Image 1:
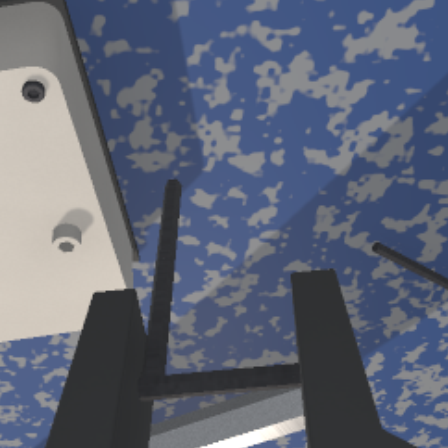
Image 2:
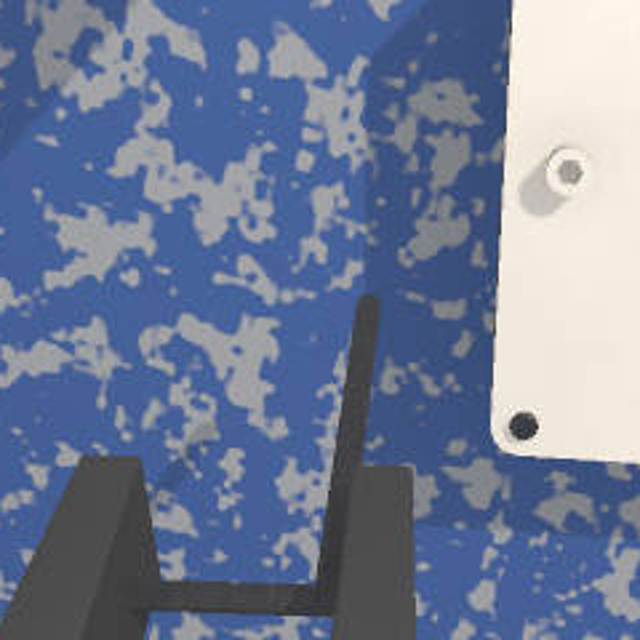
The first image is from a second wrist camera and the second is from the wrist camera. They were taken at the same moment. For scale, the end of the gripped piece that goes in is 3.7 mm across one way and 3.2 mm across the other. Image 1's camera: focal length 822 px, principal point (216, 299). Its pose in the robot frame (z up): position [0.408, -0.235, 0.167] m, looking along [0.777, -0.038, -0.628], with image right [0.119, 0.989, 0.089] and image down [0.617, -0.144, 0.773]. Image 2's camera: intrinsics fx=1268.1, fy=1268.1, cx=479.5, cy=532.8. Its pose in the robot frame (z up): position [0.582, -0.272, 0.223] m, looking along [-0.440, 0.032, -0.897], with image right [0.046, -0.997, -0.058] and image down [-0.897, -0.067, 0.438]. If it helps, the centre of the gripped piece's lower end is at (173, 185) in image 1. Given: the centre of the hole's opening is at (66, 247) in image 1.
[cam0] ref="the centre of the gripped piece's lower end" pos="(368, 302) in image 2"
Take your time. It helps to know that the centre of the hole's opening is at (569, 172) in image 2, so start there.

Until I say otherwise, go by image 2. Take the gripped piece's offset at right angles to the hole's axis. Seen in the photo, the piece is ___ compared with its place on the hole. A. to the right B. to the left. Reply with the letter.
B
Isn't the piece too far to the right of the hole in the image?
No
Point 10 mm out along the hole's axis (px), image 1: (65, 278)
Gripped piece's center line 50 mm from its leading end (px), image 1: (158, 330)
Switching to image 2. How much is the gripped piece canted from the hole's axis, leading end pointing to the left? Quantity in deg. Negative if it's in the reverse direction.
3
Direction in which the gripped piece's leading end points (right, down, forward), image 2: [0.00, -0.66, 0.75]
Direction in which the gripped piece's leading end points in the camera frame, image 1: [0.01, -0.59, 0.81]
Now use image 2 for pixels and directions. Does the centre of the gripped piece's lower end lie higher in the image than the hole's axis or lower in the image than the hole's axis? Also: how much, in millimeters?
Lower, 18 mm
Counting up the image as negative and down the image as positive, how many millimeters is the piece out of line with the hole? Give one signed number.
+18 mm
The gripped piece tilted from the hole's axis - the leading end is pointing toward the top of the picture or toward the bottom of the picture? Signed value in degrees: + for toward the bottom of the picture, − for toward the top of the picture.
-15
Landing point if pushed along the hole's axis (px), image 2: (374, 292)
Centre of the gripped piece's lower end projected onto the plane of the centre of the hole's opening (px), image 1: (172, 167)
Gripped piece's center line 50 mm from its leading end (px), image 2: (339, 519)
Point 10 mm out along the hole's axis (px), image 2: (570, 185)
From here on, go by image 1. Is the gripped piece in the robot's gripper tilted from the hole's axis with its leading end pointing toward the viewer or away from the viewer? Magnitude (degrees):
Away, 14°
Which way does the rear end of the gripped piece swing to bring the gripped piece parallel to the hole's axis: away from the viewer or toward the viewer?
Away
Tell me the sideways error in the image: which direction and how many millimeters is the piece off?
Right, 24 mm
